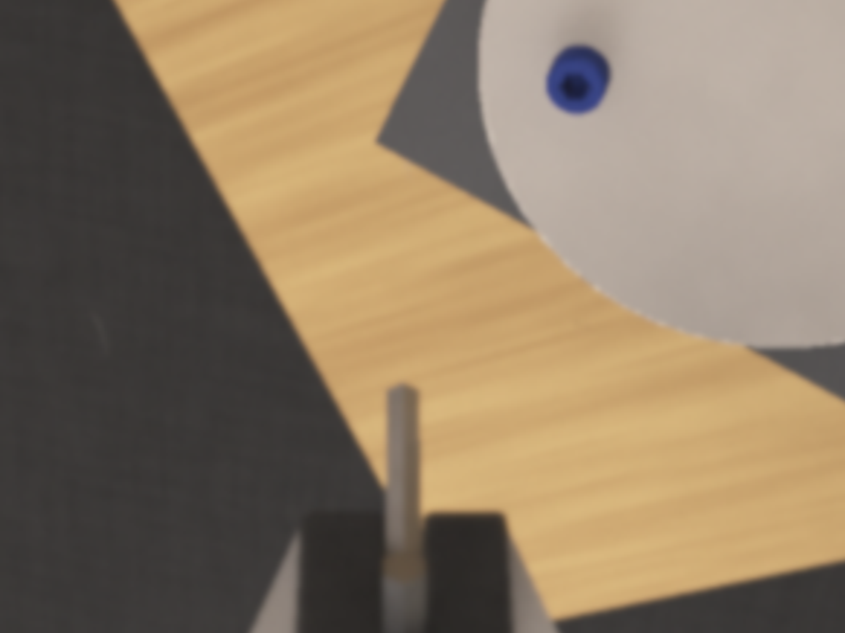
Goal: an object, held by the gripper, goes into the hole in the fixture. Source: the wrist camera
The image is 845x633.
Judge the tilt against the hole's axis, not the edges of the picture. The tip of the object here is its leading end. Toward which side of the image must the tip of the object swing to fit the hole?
Right

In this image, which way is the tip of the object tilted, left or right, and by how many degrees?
Left, 15.5 degrees

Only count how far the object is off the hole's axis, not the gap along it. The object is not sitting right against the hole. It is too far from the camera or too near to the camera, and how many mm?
Too near to the camera, by 0.8 mm.

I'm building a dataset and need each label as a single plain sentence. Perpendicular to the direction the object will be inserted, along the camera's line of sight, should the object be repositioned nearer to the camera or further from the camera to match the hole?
It should be repositioned further from the camera.

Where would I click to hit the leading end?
(403, 395)

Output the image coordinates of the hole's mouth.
(574, 87)

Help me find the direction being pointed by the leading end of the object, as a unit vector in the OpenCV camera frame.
[-0.01, -0.66, 0.75]

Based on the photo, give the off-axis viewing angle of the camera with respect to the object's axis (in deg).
38.7

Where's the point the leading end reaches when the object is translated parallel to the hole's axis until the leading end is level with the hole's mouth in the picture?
(554, 70)

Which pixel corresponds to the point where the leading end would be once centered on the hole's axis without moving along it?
(431, 416)

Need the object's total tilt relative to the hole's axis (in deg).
15.5

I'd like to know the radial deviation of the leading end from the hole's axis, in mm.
3.0
